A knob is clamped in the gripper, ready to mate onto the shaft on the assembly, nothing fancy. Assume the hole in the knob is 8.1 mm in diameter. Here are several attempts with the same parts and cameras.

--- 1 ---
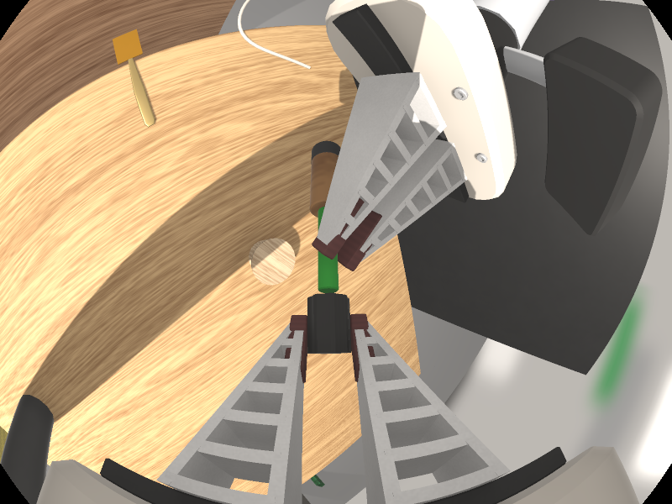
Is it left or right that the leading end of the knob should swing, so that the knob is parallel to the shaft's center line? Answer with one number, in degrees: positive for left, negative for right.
0.0
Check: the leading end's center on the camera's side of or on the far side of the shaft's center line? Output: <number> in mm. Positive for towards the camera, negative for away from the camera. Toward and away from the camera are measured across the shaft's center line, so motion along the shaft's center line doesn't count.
0.0
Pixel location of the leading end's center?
(328, 298)

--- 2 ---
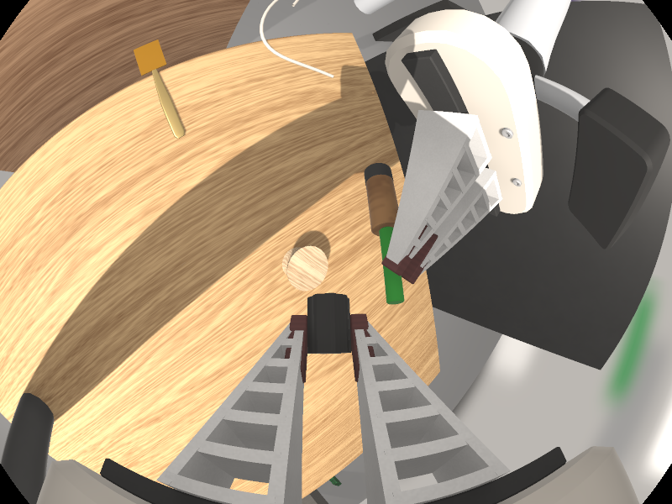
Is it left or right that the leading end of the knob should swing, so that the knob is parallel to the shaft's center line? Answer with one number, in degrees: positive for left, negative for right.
0.0
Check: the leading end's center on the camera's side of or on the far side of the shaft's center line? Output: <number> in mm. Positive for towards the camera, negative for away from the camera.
16.8
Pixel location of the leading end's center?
(328, 298)

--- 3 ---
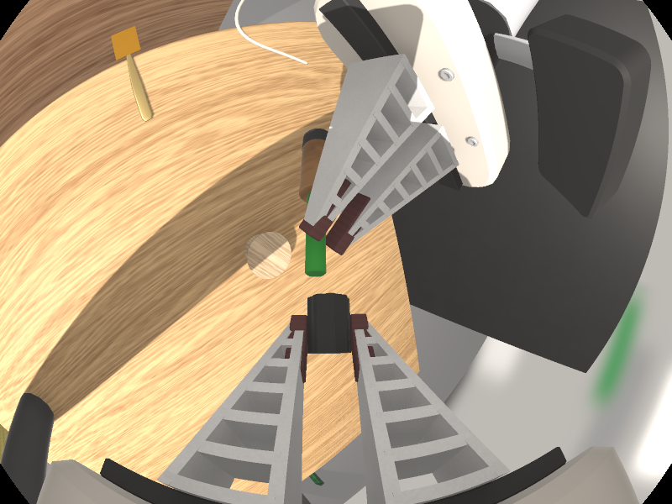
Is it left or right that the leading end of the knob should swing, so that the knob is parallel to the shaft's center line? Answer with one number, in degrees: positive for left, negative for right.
0.0
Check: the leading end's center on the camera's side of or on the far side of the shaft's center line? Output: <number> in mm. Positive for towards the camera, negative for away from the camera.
-3.7
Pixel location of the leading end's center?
(328, 298)

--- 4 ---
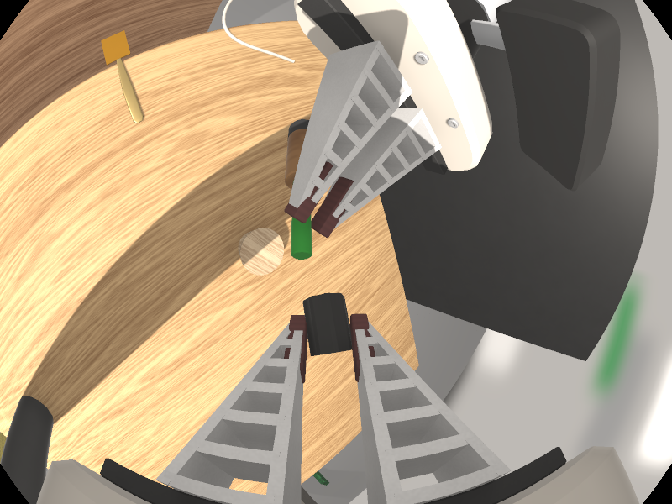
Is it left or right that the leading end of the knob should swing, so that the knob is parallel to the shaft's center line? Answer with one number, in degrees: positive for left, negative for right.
-5.7
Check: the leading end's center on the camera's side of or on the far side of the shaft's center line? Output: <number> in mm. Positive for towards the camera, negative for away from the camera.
-4.7
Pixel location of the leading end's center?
(323, 298)
